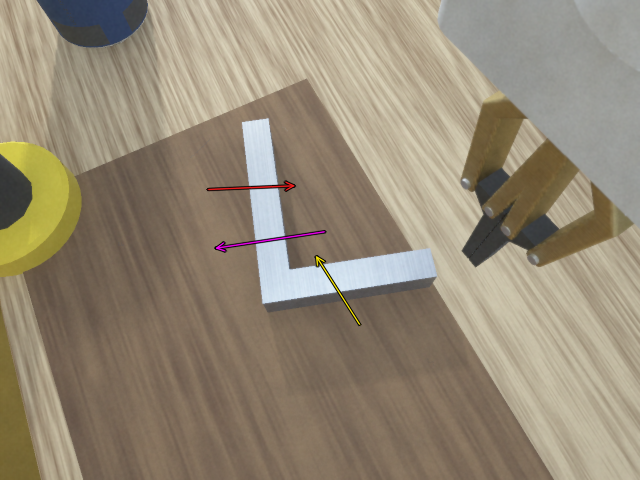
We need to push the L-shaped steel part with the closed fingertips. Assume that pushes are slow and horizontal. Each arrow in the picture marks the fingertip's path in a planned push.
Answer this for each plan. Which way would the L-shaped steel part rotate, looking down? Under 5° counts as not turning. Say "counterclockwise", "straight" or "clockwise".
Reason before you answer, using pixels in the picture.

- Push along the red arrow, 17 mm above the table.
Center of mass: [304, 237]
Path: [208, 189] to [293, 185]
Looking along the push, its line passes 35 mm left of the center of mass.
Pushing on the left turns it clockwise.
Answer: clockwise
